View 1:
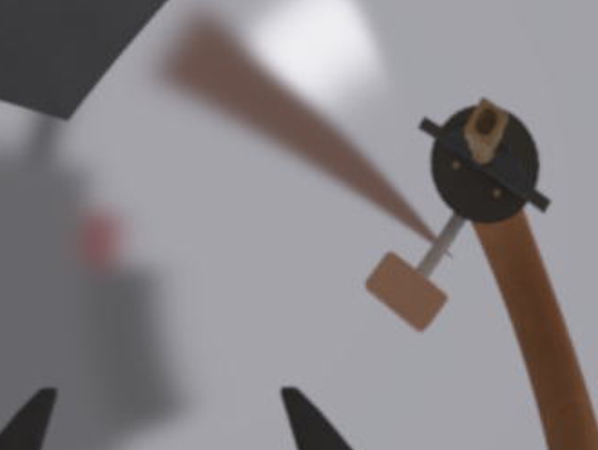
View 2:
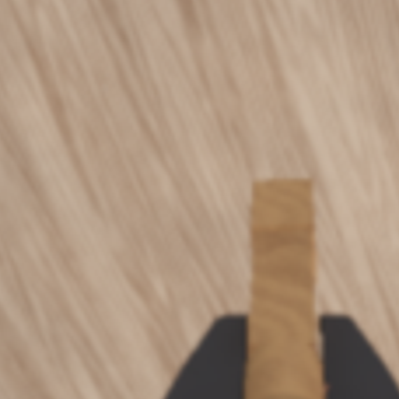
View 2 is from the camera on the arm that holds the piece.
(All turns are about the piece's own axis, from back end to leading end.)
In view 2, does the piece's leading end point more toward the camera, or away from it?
away
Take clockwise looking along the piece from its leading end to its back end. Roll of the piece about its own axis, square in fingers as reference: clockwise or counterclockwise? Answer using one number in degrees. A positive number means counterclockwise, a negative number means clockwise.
-2
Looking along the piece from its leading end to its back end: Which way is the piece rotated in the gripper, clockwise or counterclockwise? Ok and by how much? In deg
clockwise, 2 degrees
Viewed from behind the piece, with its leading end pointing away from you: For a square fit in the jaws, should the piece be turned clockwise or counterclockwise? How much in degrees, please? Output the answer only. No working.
clockwise, 2 degrees
